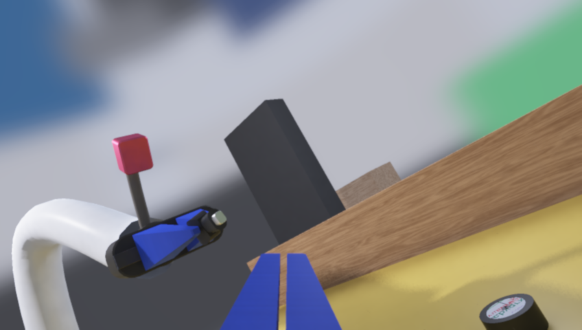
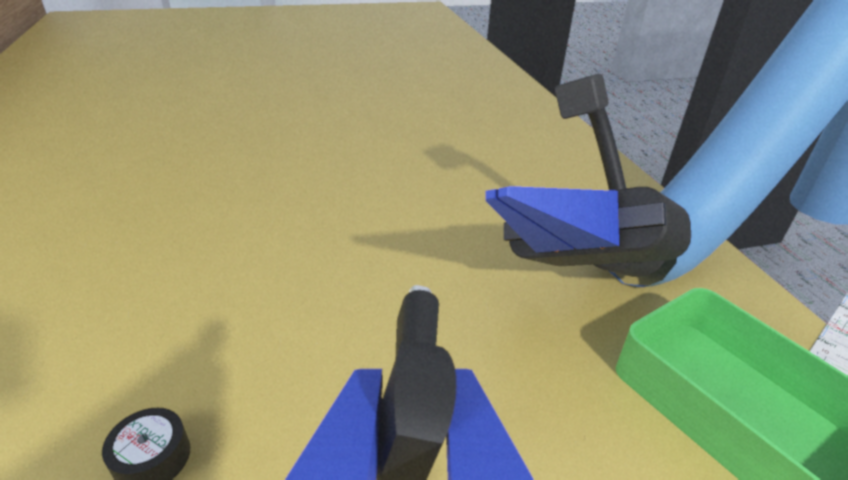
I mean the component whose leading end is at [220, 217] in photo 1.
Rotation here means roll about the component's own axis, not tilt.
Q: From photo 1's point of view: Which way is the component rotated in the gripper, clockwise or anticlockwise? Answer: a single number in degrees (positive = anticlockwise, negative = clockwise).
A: 15
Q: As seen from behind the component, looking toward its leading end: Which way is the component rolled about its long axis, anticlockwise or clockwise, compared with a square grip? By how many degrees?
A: 15° clockwise
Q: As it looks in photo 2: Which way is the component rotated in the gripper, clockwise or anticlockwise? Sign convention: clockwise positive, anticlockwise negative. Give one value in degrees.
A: 15
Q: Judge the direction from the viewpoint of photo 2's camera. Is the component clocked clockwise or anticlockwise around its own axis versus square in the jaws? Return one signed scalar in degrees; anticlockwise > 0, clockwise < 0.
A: -15
